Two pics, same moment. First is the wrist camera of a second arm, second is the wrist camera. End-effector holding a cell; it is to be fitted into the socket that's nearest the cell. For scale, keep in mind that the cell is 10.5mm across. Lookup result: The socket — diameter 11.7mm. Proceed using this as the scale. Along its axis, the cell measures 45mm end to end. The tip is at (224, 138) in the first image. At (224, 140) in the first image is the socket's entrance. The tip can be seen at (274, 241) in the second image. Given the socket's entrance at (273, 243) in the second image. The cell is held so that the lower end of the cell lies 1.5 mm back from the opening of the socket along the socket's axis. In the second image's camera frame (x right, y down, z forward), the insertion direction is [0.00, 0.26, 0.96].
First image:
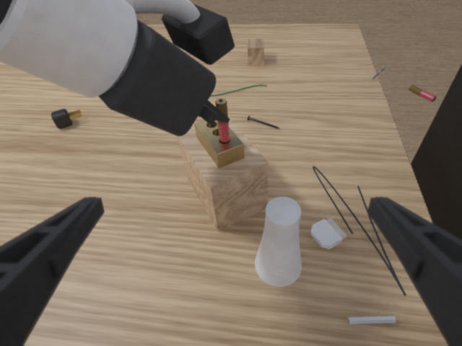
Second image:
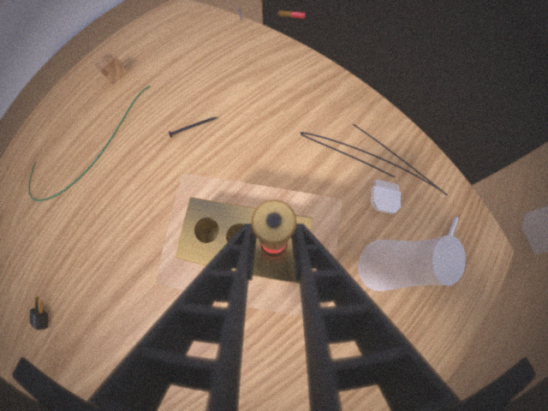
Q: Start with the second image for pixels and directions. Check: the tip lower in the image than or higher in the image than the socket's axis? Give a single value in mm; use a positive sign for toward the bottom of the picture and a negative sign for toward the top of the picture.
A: -0.6
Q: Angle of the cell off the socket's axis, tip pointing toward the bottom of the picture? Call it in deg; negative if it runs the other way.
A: 0.0
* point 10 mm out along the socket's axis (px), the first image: (223, 132)
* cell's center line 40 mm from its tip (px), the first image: (221, 104)
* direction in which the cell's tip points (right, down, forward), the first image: [0.05, 0.69, 0.72]
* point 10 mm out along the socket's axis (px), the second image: (273, 240)
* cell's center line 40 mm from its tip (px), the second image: (273, 224)
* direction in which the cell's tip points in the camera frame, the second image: [0.00, 0.26, 0.96]
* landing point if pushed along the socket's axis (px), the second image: (274, 241)
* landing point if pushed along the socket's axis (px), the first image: (225, 140)
